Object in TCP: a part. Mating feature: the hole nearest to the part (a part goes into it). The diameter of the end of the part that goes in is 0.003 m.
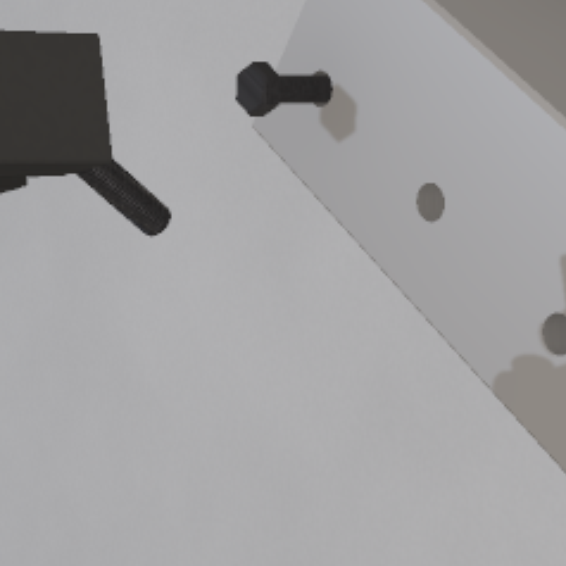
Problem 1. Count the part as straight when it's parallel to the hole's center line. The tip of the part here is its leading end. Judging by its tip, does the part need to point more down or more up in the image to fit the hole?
up

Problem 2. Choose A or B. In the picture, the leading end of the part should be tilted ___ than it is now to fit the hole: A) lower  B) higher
B

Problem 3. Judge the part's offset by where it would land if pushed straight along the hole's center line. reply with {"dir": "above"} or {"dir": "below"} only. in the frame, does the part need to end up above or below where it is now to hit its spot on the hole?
{"dir": "above"}

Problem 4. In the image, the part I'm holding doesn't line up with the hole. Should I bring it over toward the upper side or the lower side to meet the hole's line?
upper

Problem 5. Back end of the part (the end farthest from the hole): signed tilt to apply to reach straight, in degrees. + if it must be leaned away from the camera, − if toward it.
18°

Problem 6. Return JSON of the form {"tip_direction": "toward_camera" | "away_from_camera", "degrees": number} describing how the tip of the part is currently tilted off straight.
{"tip_direction": "away_from_camera", "degrees": 18}

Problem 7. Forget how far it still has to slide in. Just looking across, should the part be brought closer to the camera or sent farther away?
farther away

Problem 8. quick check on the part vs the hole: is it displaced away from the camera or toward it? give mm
toward the camera, 3 mm
